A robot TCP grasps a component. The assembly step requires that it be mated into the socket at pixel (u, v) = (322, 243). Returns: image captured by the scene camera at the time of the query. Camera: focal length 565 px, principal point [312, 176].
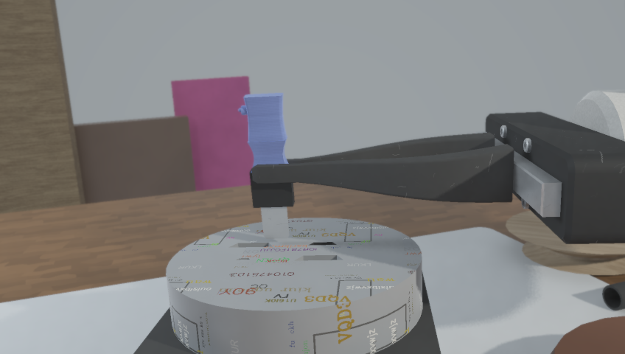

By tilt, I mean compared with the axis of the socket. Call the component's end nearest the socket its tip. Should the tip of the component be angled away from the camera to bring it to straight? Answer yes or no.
no
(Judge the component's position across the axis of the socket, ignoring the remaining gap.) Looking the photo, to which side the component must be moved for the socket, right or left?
Right
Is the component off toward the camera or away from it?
away
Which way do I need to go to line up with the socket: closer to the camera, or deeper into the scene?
Closer to the camera.
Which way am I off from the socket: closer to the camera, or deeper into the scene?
Deeper into the scene.
